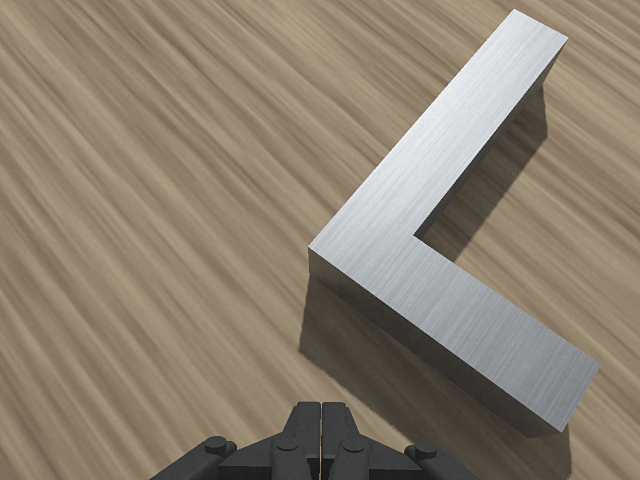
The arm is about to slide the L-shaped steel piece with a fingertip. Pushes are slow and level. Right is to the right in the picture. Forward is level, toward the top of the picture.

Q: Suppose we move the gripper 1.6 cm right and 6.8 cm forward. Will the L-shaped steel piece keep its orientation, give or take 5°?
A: No

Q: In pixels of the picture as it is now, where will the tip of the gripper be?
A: (372, 211)

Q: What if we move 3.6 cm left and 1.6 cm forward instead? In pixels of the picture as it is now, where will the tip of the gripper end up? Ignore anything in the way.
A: (185, 384)
